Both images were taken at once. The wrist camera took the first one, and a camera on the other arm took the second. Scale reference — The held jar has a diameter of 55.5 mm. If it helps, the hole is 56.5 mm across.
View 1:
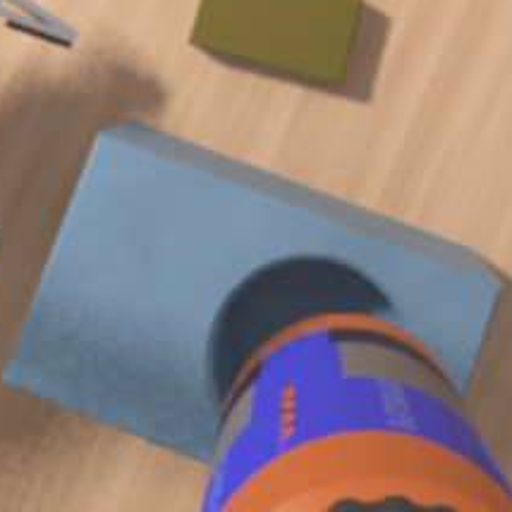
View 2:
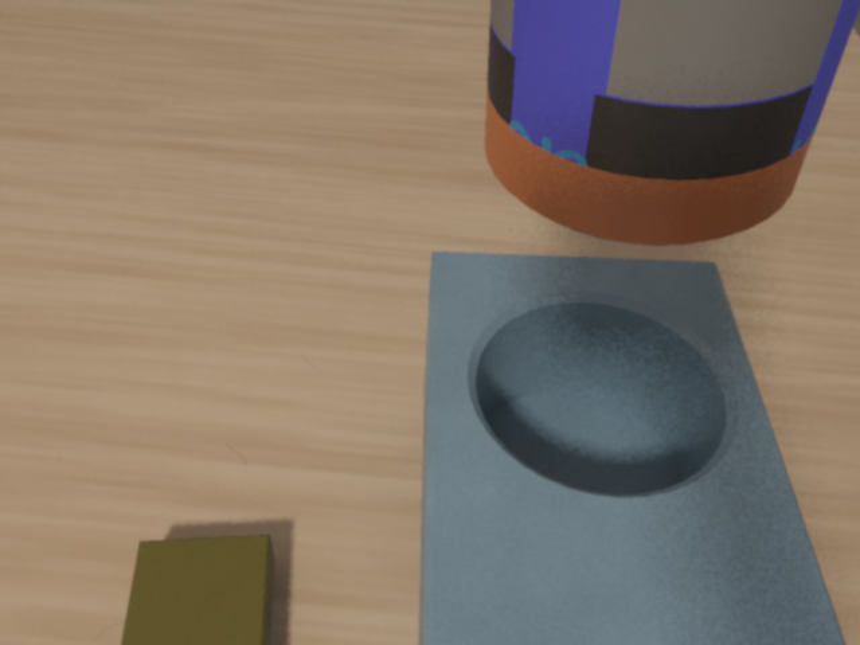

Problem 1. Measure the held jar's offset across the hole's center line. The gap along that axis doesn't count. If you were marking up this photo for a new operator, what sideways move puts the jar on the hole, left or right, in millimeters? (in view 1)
Left, 7.6 mm
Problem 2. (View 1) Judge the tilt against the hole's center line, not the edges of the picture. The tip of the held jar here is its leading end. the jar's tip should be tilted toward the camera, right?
yes
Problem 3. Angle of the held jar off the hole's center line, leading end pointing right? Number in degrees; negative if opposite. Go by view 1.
-2
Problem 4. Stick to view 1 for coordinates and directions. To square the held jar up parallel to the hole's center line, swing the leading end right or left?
right
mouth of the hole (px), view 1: [310, 362]
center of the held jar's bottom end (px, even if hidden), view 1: [342, 440]
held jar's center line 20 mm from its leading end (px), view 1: [347, 477]
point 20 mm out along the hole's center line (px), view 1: [310, 387]
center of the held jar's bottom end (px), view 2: [635, 156]
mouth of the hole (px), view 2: [601, 382]
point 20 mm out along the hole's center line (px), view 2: [619, 320]
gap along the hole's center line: 55.3 mm
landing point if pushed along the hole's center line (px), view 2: [583, 359]
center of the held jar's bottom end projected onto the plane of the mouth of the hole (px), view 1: [337, 360]
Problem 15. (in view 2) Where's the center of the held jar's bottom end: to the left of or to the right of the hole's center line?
left
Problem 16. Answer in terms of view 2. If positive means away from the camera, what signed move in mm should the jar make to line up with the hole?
-5.6 mm
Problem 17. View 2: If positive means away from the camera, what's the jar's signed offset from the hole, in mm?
+5.6 mm
